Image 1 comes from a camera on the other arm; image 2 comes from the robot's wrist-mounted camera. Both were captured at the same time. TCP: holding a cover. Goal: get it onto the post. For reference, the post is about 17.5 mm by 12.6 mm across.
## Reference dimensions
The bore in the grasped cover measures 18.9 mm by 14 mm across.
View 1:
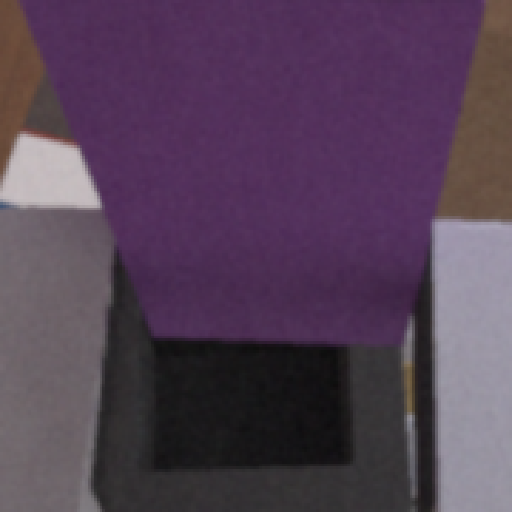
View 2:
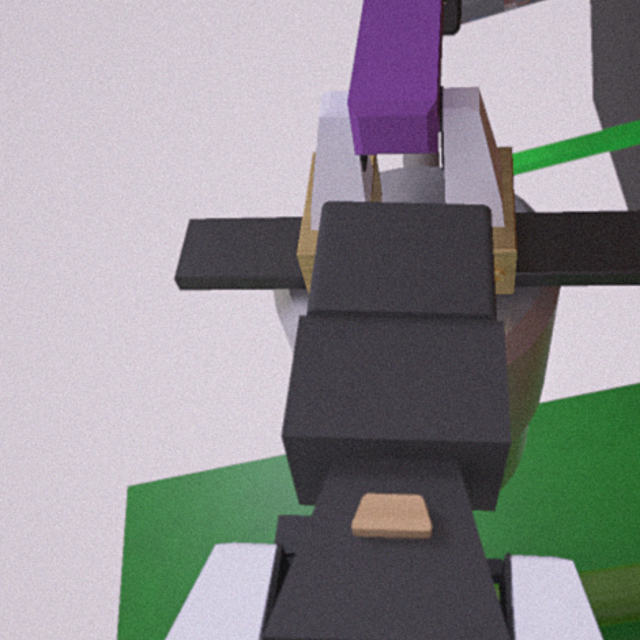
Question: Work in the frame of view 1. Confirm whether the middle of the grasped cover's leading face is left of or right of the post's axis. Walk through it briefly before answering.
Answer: Leading end at (244, 384), post at (283, 258)
Gap along the axis ≈ 29.7 mm
Pushed straight on, it lands at (227, 303)
Its miss has a component of 54.7 px left
Scale that way ≈ 13.82 px/mm
Offset = 54.7 / 13.82 = 4.0 mm
=> left
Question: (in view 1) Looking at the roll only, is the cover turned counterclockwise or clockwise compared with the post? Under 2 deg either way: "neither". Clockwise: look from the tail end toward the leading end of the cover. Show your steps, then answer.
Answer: Across its leading end, its midline runs from (81, 389) to (405, 379)
Matched to the post, that would run from (82, 377) to (406, 392)
So it's rolled about 4° clockwise
=> clockwise
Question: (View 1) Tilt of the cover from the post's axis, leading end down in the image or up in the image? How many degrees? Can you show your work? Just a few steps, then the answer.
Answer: Leading end at (244, 384)
50 mm back along its center line: (253, 469)
If it were straight, that would be at (260, 469)
The difference has a component of 0.2 px down in the image
At about 9.12 px/mm, that's 0.2 / 9.12 = 0.0 mm
Its tail end leans asin(0.0 / 50) = 0° that way
=> 0 deg
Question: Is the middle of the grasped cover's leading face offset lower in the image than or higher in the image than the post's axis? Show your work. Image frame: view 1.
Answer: Leading end at (244, 384), post at (283, 258)
Gap along the axis ≈ 29.7 mm
Pushed straight on, it lands at (227, 303)
Its miss has a component of 44.5 px down in the image
Scale that way ≈ 13.9 px/mm
Offset = 44.5 / 13.9 = 3.2 mm
=> lower
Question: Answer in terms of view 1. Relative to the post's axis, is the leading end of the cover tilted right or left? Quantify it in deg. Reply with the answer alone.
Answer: right, 1 deg
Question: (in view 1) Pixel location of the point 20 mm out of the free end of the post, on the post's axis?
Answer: (287, 322)
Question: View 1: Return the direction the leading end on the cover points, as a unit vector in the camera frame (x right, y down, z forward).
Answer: [0.00, -0.49, -0.87]
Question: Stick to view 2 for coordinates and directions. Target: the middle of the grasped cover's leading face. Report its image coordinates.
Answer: (406, 252)
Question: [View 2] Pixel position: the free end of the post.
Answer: (393, 134)
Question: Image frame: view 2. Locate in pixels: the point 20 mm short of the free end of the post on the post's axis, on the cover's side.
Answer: (387, 202)
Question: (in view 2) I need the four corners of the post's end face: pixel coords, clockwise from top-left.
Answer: (357, 116), (426, 114), (428, 151), (362, 153)
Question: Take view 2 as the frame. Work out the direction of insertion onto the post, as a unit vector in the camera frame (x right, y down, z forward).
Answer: [0.05, -0.82, 0.58]
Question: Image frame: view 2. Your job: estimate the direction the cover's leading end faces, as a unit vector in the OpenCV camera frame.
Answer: [0.03, -0.82, 0.58]
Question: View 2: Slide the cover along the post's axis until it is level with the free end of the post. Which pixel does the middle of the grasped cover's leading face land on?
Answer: (413, 148)
